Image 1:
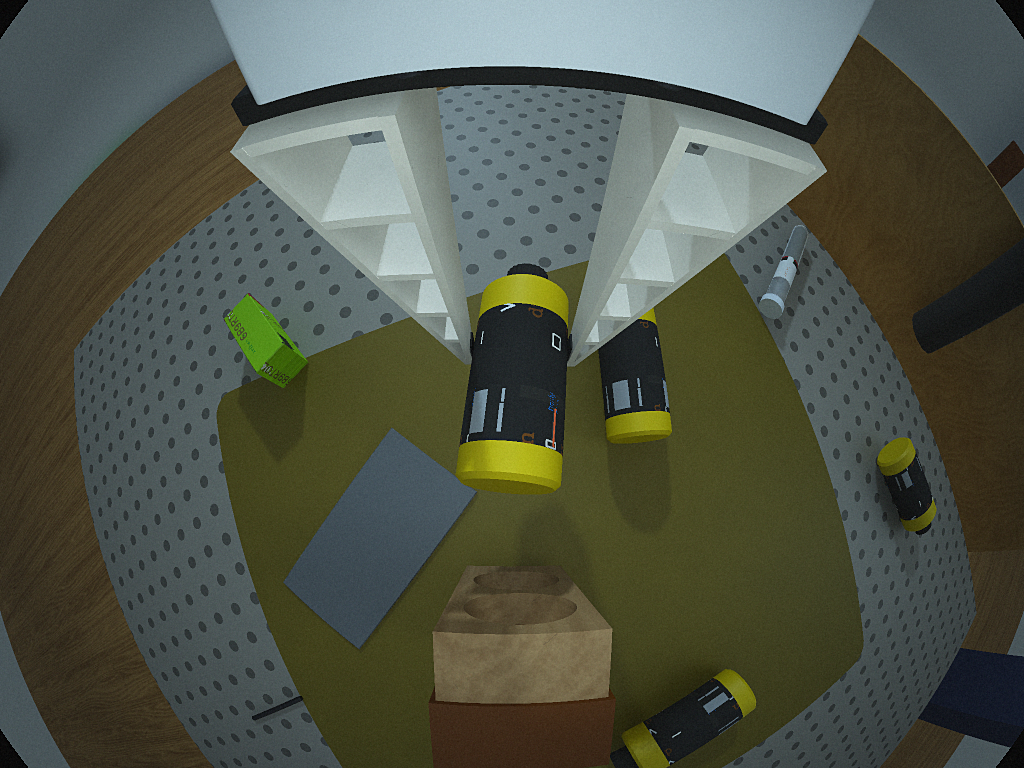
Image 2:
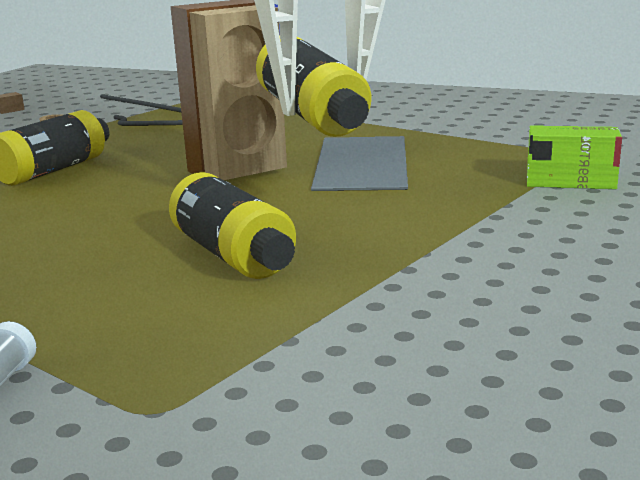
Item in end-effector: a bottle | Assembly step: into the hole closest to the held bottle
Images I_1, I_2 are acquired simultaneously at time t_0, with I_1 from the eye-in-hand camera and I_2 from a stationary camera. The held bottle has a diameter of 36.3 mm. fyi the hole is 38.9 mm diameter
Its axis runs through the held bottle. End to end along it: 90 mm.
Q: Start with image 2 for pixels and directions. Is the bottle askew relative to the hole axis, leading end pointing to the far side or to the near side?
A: far side
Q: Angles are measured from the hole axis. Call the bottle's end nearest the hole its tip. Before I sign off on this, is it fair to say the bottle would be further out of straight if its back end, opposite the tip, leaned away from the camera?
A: No
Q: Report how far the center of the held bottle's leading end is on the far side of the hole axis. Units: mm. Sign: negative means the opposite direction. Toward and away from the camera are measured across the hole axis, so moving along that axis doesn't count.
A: 4
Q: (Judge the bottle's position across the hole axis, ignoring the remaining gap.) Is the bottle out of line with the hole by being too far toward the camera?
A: No
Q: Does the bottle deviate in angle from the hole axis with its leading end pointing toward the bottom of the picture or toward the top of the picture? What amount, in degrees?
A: 8.7° up
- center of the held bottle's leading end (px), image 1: (507, 487)
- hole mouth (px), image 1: (520, 606)
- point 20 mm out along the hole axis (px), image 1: (520, 552)
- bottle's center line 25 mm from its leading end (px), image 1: (514, 418)
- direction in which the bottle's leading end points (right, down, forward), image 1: [-0.09, 0.91, -0.40]
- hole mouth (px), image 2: (245, 56)
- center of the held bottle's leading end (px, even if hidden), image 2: (283, 64)
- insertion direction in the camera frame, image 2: [-0.51, -0.31, 0.80]
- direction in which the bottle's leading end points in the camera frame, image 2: [-0.43, -0.44, 0.79]
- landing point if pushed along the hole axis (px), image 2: (251, 55)
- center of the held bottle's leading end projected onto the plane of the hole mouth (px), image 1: (507, 607)
